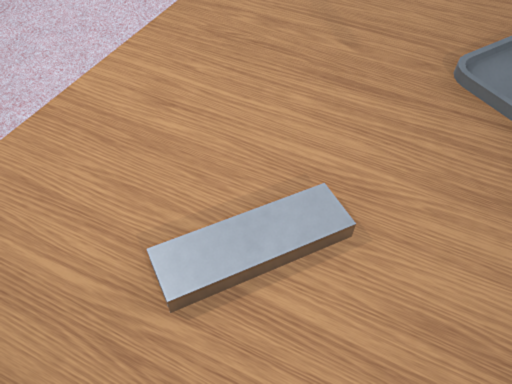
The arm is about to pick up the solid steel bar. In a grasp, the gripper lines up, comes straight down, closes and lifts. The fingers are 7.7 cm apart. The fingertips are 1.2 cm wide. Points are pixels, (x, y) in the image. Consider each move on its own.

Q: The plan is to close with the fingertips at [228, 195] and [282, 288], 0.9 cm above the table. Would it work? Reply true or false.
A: true

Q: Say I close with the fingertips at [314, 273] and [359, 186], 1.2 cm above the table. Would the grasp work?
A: No.

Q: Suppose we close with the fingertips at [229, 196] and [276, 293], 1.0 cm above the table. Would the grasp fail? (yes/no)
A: no

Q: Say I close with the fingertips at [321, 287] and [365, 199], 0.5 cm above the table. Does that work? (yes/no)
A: no

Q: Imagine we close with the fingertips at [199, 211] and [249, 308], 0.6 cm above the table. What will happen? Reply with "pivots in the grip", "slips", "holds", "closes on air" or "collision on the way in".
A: holds

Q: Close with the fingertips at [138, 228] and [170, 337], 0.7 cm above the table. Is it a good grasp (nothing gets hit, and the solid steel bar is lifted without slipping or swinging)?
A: No.
